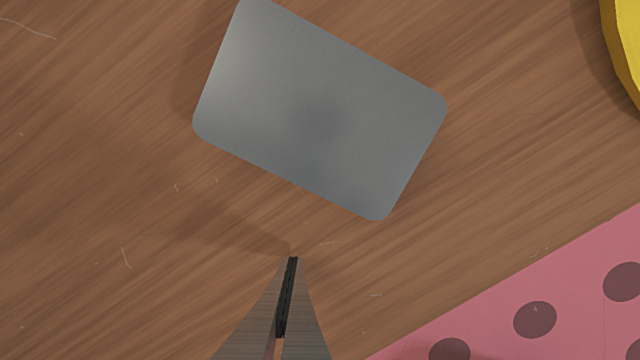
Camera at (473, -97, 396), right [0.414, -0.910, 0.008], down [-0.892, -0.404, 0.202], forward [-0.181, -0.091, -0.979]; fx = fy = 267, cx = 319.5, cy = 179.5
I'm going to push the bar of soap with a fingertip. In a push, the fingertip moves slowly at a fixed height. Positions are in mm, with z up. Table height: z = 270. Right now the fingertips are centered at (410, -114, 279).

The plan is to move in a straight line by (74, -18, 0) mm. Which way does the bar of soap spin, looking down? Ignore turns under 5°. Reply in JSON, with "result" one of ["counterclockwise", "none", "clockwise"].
{"result": "counterclockwise"}

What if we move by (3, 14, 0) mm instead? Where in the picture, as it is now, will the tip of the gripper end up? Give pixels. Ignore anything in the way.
(269, 246)

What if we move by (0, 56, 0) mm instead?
(181, 217)

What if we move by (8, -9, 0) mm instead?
(317, 255)

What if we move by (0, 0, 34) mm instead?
(285, 311)

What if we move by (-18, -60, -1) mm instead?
(386, 335)

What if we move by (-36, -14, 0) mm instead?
(291, 331)
